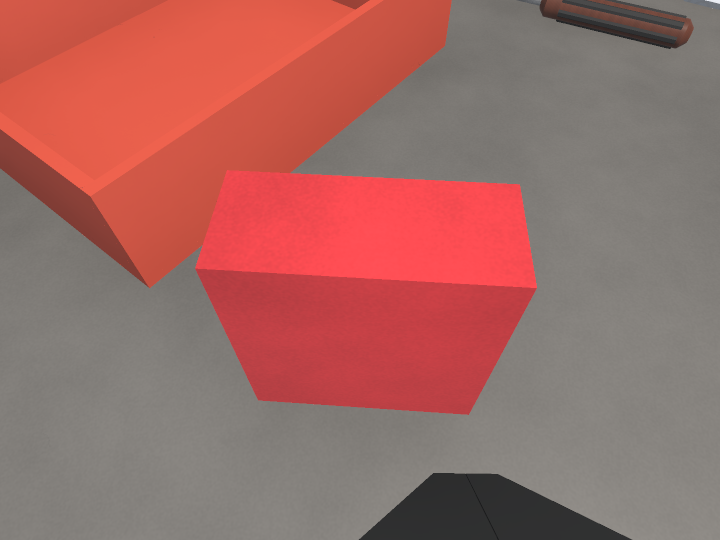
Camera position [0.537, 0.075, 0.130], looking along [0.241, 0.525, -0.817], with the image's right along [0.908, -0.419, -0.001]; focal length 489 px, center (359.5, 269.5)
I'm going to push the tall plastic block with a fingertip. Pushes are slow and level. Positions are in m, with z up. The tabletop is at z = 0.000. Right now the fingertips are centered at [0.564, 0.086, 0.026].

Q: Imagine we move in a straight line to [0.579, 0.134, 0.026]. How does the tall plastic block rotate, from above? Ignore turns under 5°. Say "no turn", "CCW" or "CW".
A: CCW

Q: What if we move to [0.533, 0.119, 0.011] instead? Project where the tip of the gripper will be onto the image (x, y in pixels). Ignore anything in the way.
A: [271, 424]

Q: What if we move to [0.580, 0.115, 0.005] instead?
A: [444, 373]

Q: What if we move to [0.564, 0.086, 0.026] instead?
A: [464, 486]
